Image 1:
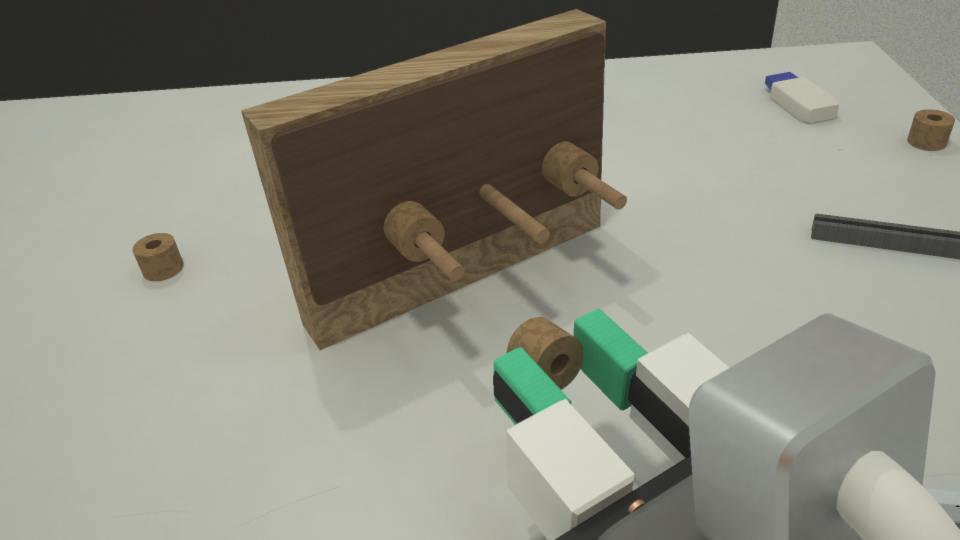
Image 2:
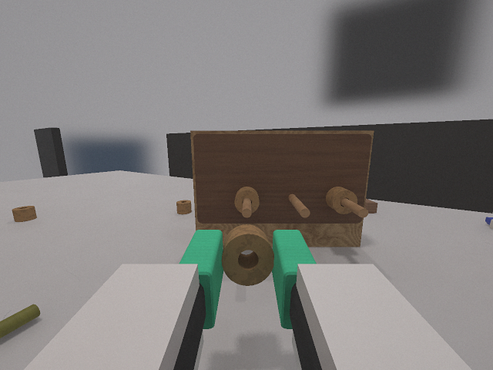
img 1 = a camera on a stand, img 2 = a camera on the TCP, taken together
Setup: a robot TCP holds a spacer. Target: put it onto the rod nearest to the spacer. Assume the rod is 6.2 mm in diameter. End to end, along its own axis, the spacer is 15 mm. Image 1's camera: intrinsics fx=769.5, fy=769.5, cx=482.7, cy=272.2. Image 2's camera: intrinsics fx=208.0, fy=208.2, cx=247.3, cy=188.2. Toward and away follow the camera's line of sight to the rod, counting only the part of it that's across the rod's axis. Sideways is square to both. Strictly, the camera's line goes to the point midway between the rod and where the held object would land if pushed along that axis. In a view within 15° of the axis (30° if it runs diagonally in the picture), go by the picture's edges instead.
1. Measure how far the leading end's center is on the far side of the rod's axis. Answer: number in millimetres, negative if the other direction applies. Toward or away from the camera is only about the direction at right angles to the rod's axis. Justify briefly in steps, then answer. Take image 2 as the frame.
Image 2: leading end at (246, 246), rod at (246, 213)
Image 1: leading end at (530, 344), rod at (457, 273)
Let g be the gap along the axis, d the offset away from image 2's camera, and s the offset to the right in image 2
s ≈ 0.0 mm
In image 2 it looks 14.1 mm out along the axis: 0.32 g + 0.95 d = 14.1
In image 1 it looks 32.2 mm out along the axis: 0.71 g + 0.61 d + 0.36 s = 32.2
Solving: g = 45.9 mm, d = -0.6 mm
=> -0.6
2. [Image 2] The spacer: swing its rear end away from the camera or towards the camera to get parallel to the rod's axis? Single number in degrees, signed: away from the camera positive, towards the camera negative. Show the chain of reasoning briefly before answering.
If it were straight, the spacer would be seen about 27° from end-on
It's seen about 19° from end-on
Its rear end leans 27 - 19 = 8° towards the camera, so its leading end points away from the camera
=> 8
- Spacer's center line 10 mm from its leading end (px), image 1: (550, 357)
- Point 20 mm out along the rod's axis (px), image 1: (486, 302)
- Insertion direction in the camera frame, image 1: [-0.53, -0.49, 0.69]
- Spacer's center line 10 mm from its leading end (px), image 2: (247, 255)
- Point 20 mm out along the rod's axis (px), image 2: (246, 224)
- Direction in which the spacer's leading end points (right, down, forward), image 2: [-0.05, -0.06, 1.00]
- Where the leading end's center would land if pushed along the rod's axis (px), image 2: (246, 212)
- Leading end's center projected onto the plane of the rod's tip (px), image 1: (457, 272)
